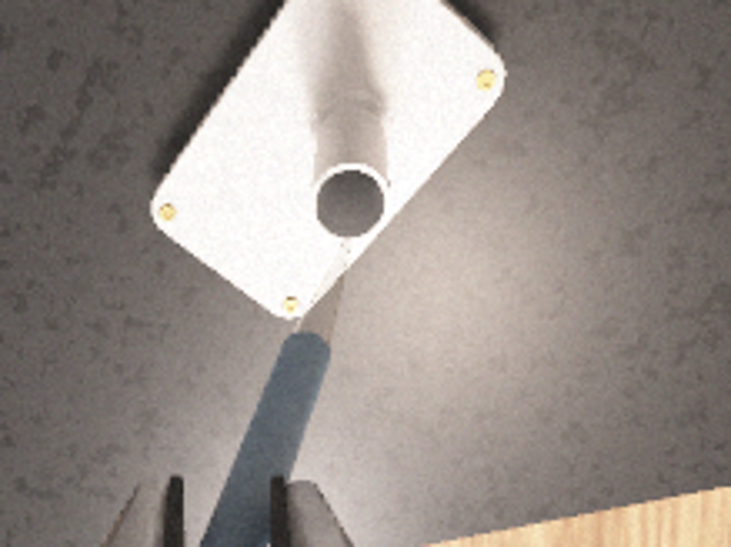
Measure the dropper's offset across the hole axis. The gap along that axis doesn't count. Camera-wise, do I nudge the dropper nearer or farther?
nearer

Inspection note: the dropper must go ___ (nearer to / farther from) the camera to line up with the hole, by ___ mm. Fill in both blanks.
Nearer to, 4 mm

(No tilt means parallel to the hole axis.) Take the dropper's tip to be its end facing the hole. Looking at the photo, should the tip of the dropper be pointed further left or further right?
It should be pointed further left.

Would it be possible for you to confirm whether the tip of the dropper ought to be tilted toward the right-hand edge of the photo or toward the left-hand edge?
It ought to be tilted toward the left-hand edge.

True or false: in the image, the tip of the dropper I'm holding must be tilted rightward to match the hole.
False

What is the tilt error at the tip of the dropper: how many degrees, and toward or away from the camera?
6° toward the camera

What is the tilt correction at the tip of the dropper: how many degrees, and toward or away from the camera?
6° away from the camera

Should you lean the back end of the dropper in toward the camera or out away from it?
toward
